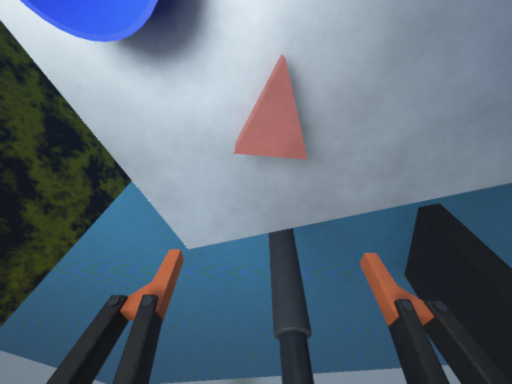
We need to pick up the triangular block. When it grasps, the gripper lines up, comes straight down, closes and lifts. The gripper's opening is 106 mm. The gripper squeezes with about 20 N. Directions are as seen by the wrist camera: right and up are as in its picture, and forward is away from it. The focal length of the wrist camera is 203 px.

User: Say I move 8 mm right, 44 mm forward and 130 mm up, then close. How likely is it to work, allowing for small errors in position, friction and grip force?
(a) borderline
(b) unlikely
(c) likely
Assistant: a

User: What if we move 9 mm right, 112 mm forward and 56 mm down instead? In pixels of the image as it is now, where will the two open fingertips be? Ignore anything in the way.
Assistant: (225, 273) and (318, 275)

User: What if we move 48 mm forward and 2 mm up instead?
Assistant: (203, 234) and (331, 236)

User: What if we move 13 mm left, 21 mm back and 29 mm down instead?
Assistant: (139, 327) and (357, 331)

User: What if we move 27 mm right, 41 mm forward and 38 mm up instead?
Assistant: (235, 191) and (368, 193)
